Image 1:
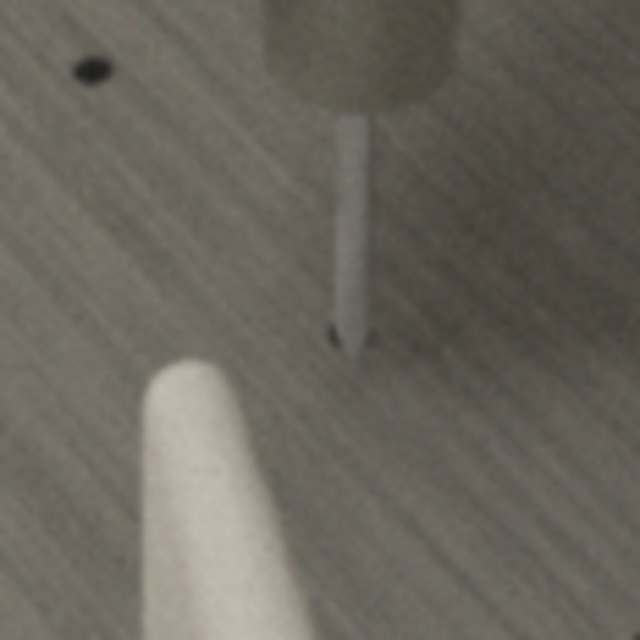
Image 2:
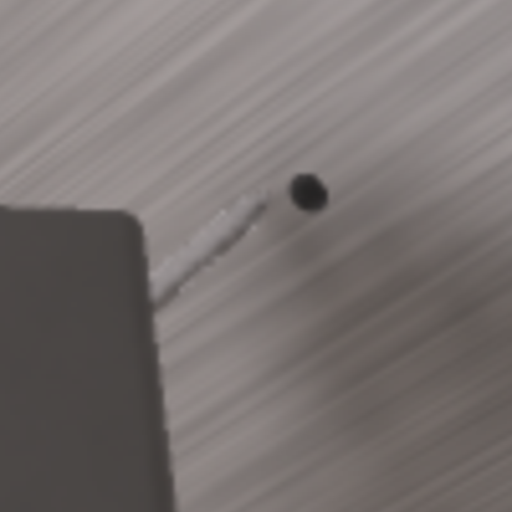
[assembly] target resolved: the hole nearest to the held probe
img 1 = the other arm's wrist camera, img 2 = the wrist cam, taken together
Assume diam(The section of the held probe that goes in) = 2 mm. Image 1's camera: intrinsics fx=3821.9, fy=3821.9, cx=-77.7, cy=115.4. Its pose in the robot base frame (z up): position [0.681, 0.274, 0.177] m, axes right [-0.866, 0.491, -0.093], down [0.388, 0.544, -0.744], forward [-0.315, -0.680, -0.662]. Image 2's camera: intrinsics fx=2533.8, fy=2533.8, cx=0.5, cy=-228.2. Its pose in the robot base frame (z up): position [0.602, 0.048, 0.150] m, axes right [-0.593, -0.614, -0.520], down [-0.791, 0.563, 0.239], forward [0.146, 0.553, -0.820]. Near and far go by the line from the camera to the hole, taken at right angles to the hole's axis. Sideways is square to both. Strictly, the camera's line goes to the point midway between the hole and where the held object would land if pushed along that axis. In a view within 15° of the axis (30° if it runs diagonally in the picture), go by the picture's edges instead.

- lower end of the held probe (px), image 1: [352, 365]
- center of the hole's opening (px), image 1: [350, 335]
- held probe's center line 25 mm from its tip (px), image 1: [359, 55]
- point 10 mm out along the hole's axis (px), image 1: [346, 212]
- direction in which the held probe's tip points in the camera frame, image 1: [0.06, 0.72, 0.69]
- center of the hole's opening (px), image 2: [308, 193]
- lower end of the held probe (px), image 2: [269, 192]
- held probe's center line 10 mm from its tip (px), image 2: [193, 259]
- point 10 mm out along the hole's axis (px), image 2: [238, 255]
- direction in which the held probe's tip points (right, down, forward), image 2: [0.55, -0.27, 0.79]
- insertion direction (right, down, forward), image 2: [0.52, -0.24, 0.82]
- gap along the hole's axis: 0.2 mm
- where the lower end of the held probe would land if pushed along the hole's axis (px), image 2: [270, 191]
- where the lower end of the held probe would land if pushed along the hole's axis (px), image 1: [352, 367]
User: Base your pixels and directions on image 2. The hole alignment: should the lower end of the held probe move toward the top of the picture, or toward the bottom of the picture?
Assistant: down
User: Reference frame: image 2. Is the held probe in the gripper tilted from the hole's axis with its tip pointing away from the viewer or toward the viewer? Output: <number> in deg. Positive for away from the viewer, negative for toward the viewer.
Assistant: -3
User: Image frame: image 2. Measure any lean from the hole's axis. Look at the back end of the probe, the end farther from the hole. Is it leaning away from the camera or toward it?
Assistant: Away
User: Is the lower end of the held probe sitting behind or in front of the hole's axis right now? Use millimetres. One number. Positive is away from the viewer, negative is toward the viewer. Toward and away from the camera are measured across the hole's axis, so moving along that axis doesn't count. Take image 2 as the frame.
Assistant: 2.1
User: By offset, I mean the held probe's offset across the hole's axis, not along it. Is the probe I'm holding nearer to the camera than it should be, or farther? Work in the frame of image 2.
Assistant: It's farther than it should be.
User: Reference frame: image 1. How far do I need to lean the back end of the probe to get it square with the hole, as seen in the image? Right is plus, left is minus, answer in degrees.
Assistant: -2°
